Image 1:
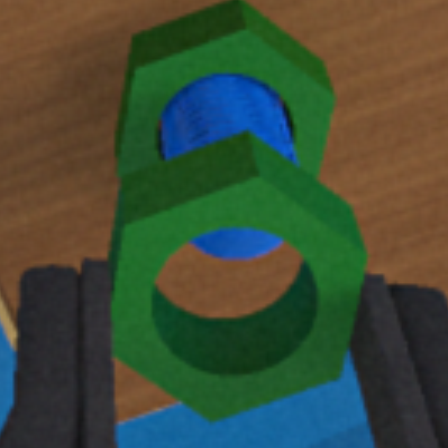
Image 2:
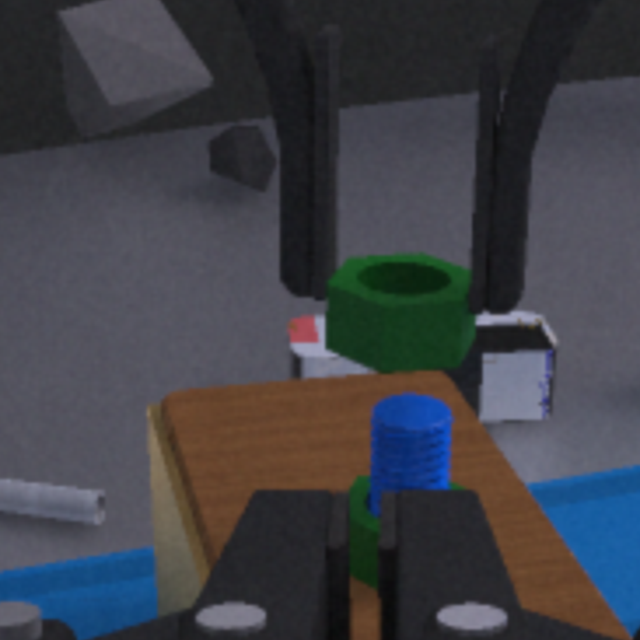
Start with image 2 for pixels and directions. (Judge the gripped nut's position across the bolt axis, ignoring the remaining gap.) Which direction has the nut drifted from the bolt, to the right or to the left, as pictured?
It has drifted to the left.
